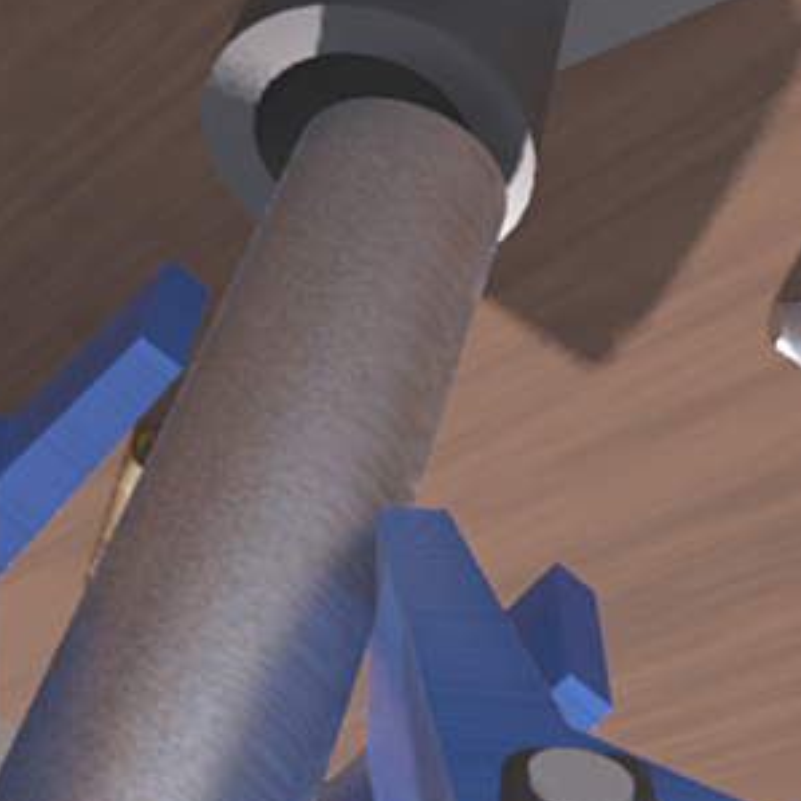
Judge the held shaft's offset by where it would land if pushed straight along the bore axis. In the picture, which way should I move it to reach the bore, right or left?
left

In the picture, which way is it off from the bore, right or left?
right

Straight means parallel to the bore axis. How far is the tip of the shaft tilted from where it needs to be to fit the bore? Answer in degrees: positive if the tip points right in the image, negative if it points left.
+3°

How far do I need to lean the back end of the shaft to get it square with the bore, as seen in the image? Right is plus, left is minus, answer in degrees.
3°

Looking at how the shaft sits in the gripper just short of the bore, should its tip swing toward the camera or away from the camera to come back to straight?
Its tip should swing 7° away from the camera.

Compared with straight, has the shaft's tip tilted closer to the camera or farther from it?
Closer to the camera.
